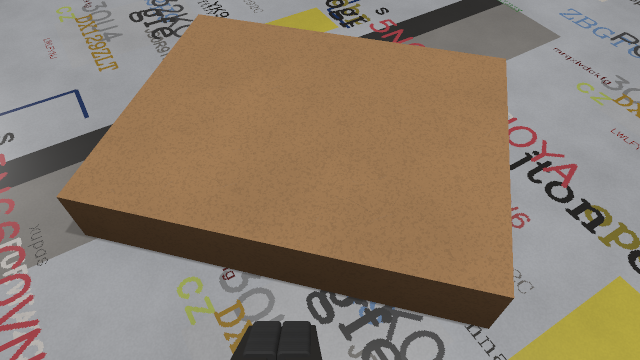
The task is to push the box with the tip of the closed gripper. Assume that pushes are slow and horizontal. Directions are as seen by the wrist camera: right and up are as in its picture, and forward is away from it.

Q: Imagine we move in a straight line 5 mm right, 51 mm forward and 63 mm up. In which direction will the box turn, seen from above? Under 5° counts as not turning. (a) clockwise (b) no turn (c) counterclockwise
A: b

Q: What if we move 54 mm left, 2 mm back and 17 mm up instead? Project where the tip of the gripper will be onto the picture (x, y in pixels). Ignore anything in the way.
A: (99, 301)

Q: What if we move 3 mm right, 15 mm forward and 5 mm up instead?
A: (296, 323)

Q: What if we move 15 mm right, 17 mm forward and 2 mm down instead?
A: (332, 343)
